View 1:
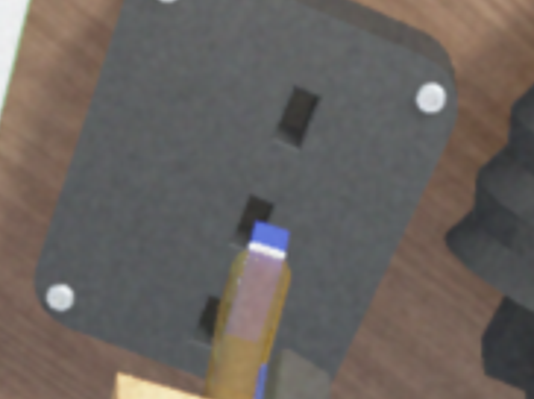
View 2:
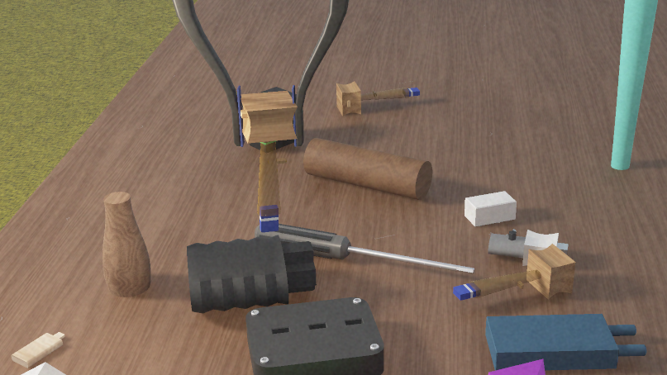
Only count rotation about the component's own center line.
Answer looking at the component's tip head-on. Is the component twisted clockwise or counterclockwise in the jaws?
Clockwise
